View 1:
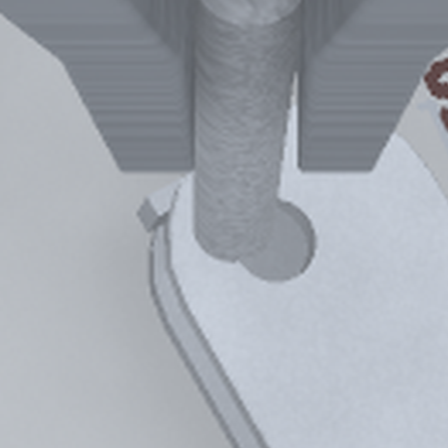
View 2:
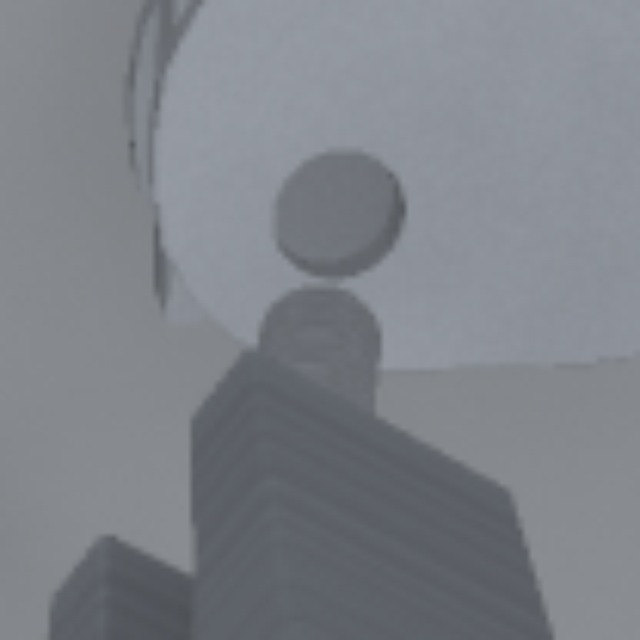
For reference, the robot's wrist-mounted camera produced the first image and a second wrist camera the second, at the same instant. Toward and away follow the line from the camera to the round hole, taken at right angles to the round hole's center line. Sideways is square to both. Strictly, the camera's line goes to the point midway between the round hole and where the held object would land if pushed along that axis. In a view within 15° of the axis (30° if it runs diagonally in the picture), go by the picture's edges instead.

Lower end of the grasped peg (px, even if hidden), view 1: (232, 229)
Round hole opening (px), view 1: (274, 240)
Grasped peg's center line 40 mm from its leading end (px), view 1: (245, 53)
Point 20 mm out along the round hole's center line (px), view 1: (316, 200)
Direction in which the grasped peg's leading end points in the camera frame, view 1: [-0.04, 0.40, 0.92]
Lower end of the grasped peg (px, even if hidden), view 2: (321, 335)
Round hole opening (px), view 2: (338, 215)
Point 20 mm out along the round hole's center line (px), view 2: (391, 302)
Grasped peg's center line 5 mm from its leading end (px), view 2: (316, 362)
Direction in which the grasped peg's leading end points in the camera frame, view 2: [0.16, -0.52, 0.84]
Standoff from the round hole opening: 8.9 mm
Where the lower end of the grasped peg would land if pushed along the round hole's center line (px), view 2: (300, 295)
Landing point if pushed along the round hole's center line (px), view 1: (218, 245)
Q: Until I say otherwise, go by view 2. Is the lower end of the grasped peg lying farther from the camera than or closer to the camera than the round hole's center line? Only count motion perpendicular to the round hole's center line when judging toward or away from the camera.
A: Farther
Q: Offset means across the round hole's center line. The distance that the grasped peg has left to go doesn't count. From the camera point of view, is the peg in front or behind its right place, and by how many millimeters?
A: Behind, 4.4 mm
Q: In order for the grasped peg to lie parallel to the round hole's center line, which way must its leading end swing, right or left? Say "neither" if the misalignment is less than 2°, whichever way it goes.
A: Left
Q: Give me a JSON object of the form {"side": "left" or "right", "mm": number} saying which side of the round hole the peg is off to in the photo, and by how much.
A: {"side": "left", "mm": 5.8}
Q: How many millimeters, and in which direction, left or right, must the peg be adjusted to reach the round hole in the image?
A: 5.8 mm, right
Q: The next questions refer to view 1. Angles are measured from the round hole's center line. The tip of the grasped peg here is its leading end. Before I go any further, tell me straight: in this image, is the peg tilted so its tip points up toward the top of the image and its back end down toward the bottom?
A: No
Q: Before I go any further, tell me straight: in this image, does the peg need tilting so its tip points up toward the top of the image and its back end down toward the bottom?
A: Yes
